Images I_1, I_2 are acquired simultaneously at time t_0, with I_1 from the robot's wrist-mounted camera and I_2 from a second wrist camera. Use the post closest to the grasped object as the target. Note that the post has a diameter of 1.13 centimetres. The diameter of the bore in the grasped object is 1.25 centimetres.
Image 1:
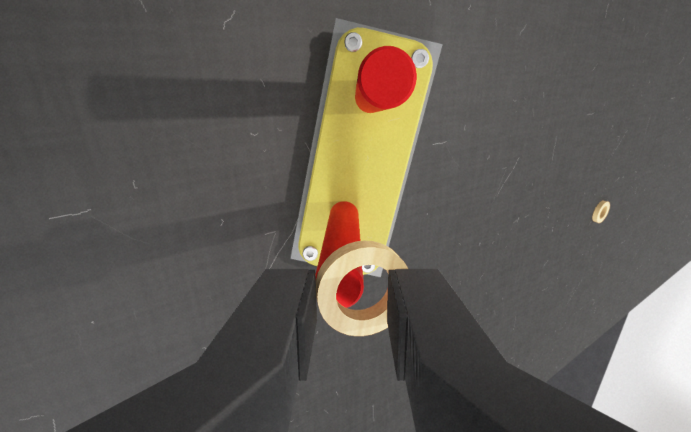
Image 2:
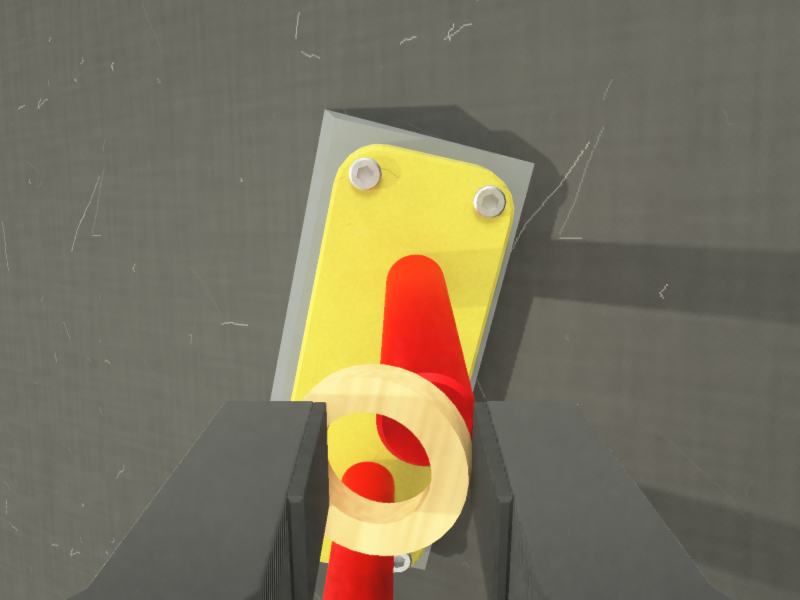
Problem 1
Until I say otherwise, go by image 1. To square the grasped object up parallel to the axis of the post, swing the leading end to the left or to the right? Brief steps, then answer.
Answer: Leading end at (361, 283)
10 mm back along its center line: (374, 307)
If it were straight, that would be at (362, 307)
The difference has a component of 12.1 px to the right
At about 5.34 px/mm, that's 12.1 / 5.34 = 2.3 mm
Its rear end leans asin(2.3 / 10) = 13° that way, so its leading end points to the left
Answer: right

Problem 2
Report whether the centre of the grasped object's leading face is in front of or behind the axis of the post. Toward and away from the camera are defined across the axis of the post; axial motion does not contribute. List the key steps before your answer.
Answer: Image 1: leading end at (361, 283), post at (338, 287)
Image 2: leading end at (381, 450), post at (427, 423)
Let g be the gap along the axis, d the offset away from image 1's camera, and s the offset to the right in image 1
s ≈ 4.9 mm
In image 1 it looks -1.2 mm out along the axis: 0.45 g + 0.89 d - 0.06 s = -1.2
In image 2 it looks 2.5 mm out along the axis: 0.43 g - 0.9 d - 0.09 s = 2.5
Solving: g = 2.3 mm, d = -2.2 mm
Answer: in front

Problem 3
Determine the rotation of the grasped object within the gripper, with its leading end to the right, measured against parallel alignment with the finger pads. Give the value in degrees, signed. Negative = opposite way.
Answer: -13
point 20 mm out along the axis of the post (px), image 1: (334, 342)
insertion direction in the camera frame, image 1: [0.00, -0.27, 0.96]
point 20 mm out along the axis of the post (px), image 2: (436, 529)
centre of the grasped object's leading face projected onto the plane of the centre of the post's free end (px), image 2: (381, 440)
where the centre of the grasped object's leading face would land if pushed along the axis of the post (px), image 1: (360, 279)
